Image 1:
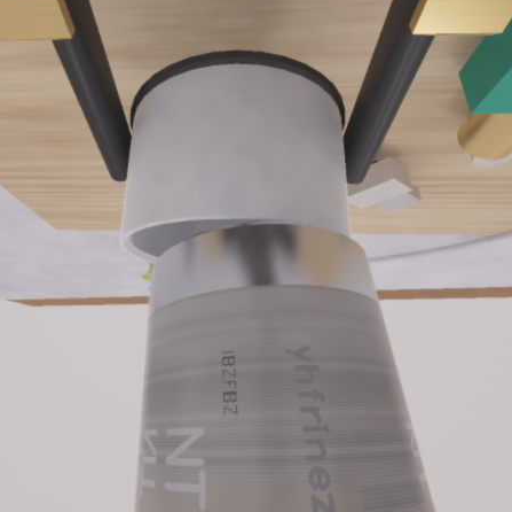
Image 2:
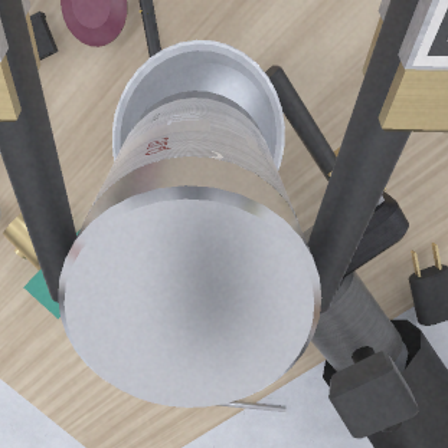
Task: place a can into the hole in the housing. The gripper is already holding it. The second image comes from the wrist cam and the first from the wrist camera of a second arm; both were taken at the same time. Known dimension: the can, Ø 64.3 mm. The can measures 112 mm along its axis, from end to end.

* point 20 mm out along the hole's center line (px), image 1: (232, 313)
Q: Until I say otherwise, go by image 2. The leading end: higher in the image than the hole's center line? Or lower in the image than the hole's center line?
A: lower
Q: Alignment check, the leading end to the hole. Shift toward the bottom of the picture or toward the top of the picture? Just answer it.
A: up
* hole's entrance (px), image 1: (233, 253)
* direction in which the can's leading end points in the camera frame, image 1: [-0.02, -0.86, 0.51]
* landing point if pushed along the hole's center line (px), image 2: (195, 173)
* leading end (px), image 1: (256, 271)
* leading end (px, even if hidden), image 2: (193, 175)
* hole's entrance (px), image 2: (195, 145)
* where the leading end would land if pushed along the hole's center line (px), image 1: (256, 247)
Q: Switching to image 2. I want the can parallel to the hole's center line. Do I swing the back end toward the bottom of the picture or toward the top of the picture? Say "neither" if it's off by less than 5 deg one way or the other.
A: up
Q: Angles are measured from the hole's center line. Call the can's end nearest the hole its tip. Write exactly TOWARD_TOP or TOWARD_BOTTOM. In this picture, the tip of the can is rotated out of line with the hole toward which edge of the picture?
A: TOWARD_TOP
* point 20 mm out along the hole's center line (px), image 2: (190, 147)
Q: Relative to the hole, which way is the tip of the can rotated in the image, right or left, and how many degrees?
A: Left, 5 degrees
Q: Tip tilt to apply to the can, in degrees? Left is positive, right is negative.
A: -5°
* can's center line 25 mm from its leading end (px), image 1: (263, 355)
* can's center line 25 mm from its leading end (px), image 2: (192, 195)
